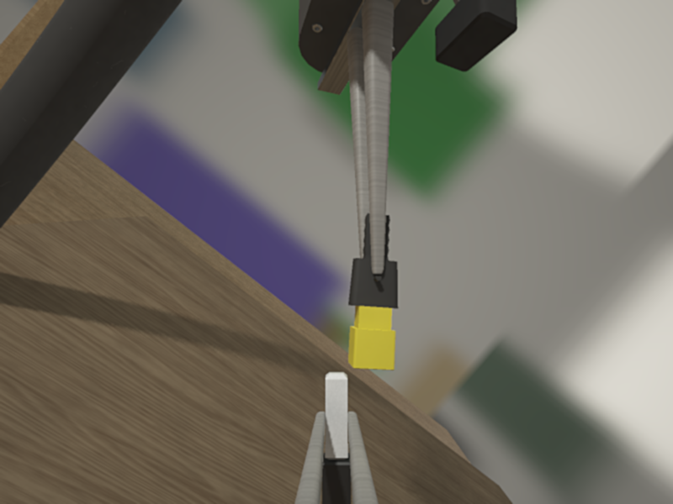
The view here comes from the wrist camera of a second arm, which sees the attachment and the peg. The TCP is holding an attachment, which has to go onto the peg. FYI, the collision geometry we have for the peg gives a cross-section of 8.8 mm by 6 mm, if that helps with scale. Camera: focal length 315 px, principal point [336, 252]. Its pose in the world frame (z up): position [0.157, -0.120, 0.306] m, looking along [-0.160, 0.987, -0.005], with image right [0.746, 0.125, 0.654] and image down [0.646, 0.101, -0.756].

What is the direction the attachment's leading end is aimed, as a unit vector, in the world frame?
[0.61, -0.08, -0.79]

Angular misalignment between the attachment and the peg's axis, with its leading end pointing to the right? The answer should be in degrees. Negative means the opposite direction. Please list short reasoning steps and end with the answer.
Leading end at [370, 366]
30 mm back along its center line: [373, 296]
If it were straight, that would be at [369, 296]
The difference has a component of 4.3 px to the right
At about 2.25 px/mm, that's 4.3 / 2.25 = 1.9 mm
Its rear end leans asin(1.9 / 30) = 4° that way, so its leading end points to the left
Answer: -4

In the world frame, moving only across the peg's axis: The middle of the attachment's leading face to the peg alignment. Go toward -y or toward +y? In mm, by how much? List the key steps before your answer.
Move to the right ≈ -14.3 mm, along [0.75, 0.07, 0.66]
Move further from the camera ≈ -6.6 mm, along [-0.05, 1.00, -0.05]
y: -14.3 × 0.07 + -6.6 × 1.0 = -7.6 mm
Answer: -y, 7.6 mm

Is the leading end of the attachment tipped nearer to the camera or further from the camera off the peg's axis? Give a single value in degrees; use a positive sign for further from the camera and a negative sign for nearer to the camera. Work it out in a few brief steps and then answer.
If it were straight, the attachment would be seen about 76° from end-on
It's seen about 80° from end-on
Its rear end leans 80 - 76 = 4° further from the camera, so its leading end points nearer to the camera
Answer: -4

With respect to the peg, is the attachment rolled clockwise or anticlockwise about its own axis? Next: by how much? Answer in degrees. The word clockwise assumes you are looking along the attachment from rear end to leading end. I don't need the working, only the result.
Anticlockwise, 7°

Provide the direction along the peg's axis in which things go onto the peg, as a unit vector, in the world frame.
[0.66, 0.00, -0.75]

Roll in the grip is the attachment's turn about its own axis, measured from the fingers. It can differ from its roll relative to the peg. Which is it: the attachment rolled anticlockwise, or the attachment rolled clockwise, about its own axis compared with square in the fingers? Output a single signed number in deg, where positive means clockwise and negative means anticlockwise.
14

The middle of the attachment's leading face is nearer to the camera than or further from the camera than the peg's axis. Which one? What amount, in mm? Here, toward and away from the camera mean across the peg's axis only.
Further, 6.6 mm

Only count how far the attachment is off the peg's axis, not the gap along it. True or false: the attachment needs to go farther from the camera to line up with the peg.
False

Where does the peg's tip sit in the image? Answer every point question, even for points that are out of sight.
[336, 373]

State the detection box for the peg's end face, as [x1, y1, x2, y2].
[329, 372, 343, 374]

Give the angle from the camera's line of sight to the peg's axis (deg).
75°

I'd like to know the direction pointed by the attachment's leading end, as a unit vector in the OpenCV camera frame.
[-0.07, 0.98, -0.17]

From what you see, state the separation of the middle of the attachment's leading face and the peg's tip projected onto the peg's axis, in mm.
1.5 mm

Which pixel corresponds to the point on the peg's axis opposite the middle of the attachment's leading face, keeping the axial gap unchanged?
[336, 369]

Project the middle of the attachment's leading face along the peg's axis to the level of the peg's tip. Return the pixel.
[370, 369]

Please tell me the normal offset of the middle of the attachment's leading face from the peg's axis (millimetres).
15.8 mm
